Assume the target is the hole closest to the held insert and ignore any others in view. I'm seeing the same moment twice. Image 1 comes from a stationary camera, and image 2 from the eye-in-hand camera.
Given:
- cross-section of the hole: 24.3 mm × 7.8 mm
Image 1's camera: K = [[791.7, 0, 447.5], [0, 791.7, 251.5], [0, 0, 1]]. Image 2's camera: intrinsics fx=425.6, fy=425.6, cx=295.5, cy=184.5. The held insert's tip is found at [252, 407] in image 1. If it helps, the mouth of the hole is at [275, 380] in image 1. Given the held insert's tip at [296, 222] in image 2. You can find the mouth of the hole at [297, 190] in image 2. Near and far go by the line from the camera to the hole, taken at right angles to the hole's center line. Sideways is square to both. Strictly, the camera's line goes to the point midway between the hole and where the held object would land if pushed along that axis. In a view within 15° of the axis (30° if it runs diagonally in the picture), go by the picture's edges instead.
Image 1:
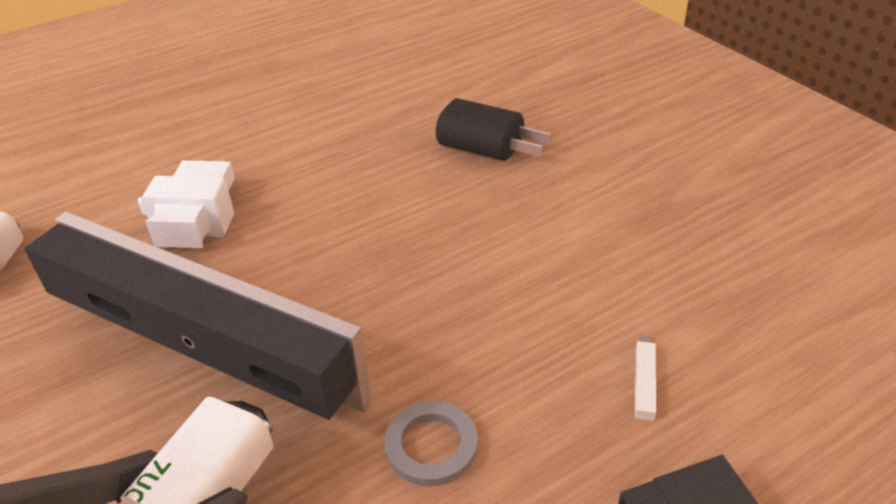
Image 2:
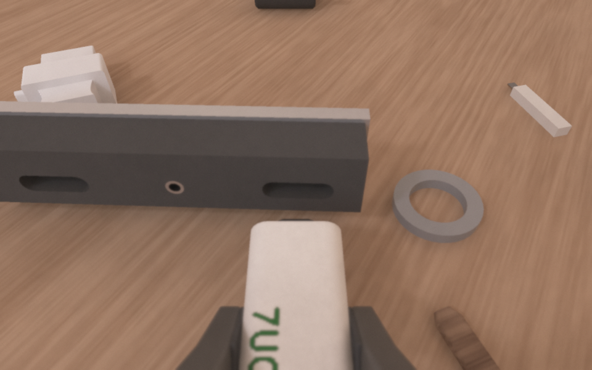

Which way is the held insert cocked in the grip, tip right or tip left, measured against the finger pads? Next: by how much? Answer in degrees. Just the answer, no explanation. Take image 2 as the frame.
0°
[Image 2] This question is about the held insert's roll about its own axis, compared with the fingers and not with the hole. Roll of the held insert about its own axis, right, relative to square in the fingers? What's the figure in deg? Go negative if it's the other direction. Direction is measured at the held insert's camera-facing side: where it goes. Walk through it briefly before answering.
Across its tip, its midline runs from [279, 222] to [312, 222]
Square in the fingers, that would run from [279, 222] to [312, 222]
So it's rolled about 0°
So: 0
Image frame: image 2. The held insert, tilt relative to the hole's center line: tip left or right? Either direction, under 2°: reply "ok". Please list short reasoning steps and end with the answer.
Tip at [296, 222]
30 mm back along its center line: [296, 310]
If it were straight, that would be at [290, 309]
The difference has a component of 5.2 px right
At about 3.71 px/mm, that's 5.2 / 3.71 = 1.4 mm
Its rear end leans asin(1.4 / 30) = 3° that way, so its tip points left
So: Left
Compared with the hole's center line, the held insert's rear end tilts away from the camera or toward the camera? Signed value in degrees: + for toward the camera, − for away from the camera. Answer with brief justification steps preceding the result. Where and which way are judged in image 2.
If it were straight, the held insert would be seen about 52° from end-on
It's seen about 52° from end-on
Its rear end leans 52 - 52 = 0°
So: 0
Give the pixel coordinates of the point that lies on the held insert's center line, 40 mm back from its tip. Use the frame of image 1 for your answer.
[178, 499]
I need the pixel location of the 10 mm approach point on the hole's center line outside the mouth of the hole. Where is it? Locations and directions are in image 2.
[296, 213]
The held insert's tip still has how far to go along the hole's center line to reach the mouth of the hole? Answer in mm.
13.6 mm
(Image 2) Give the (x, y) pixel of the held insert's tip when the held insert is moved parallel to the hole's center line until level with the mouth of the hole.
[297, 190]
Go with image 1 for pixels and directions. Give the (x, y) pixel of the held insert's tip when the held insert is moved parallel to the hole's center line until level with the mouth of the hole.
[275, 380]
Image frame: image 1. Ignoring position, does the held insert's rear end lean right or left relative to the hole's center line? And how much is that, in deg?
Right, 2°
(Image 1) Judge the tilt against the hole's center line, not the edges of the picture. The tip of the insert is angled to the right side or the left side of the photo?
It is angled to the left side.
